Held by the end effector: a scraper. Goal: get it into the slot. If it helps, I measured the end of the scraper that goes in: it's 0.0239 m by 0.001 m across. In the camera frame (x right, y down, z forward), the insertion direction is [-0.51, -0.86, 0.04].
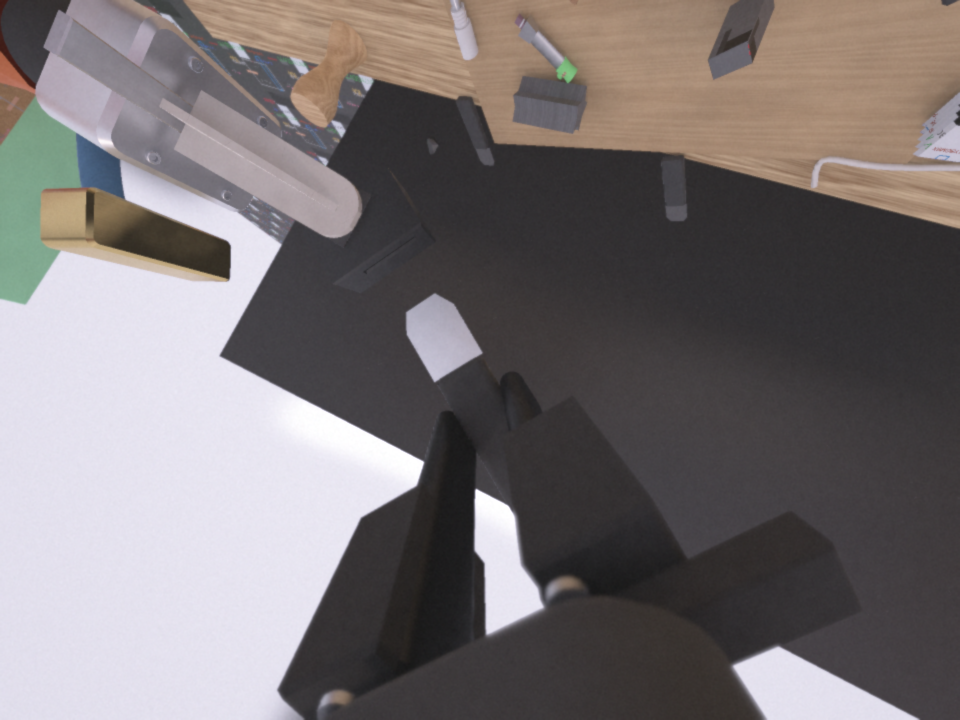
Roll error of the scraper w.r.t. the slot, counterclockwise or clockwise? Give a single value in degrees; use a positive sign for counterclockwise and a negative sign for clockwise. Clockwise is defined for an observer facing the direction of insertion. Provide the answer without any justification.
3
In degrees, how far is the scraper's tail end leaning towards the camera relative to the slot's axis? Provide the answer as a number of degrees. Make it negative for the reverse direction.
0
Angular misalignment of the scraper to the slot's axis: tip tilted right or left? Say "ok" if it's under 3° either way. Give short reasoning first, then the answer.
Tip at (420, 303)
50 mm back along its center line: (481, 406)
If it were straight, that would be at (481, 405)
The difference has a component of 0.9 px left
At about 2.42 px/mm, that's 0.9 / 2.42 = 0.4 mm
Its tail end leans asin(0.4 / 50) = 0° that way
Final answer: ok
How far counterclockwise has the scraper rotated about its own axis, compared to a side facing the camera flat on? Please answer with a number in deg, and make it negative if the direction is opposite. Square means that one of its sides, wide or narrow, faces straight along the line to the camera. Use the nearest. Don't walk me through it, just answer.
15
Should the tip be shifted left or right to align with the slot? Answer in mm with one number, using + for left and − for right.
0.7
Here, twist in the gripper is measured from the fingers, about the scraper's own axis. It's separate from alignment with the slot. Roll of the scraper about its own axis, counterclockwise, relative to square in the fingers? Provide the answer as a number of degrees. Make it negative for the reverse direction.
3
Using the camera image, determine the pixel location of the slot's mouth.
(390, 255)
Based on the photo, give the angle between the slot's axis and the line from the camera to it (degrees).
65°
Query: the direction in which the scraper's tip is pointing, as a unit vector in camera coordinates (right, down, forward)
[-0.51, -0.86, 0.04]
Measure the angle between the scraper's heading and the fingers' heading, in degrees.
75°
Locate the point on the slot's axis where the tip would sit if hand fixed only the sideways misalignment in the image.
(418, 302)
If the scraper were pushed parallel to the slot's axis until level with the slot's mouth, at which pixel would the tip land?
(393, 257)
